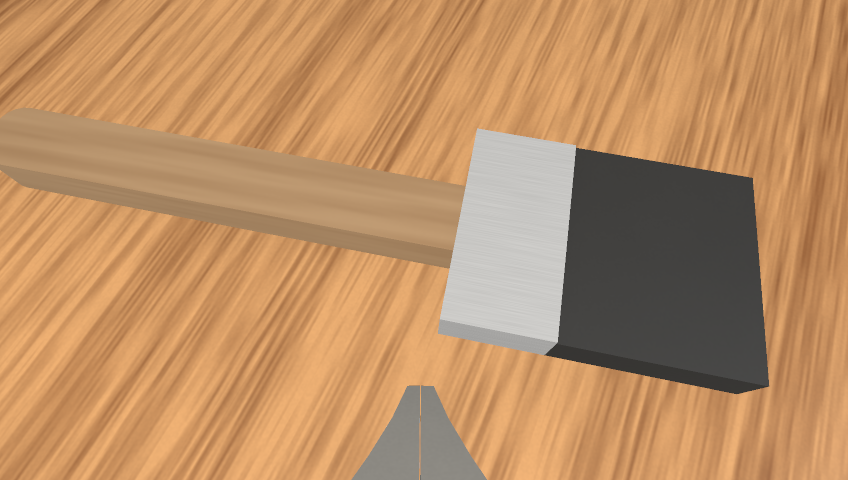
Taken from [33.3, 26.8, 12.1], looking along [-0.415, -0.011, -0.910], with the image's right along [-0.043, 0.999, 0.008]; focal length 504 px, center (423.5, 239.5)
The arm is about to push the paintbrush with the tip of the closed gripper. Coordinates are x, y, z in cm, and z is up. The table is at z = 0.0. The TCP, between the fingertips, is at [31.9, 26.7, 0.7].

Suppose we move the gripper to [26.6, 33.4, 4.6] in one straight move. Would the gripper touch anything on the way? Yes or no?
No

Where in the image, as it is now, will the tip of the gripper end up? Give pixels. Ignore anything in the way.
[782, 96]

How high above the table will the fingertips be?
4.6 cm

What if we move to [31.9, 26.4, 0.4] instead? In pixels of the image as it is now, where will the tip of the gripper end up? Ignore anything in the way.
[409, 398]

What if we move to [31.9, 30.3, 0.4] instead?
[584, 406]
